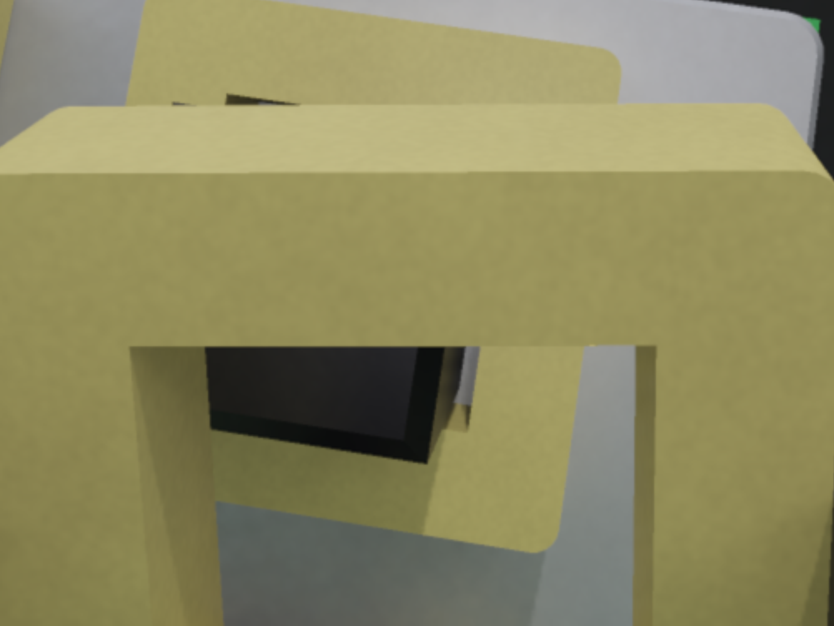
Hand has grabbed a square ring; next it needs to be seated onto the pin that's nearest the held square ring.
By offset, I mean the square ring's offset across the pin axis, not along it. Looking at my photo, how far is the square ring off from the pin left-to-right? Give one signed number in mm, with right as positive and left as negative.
+11.3 mm

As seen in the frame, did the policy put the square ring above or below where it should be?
Below

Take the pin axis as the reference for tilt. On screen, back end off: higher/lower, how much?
Lower, 19°

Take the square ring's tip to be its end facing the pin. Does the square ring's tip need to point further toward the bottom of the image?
Yes

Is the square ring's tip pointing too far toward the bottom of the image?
No

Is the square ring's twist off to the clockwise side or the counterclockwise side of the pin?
counterclockwise

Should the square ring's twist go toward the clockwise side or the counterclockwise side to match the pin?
clockwise
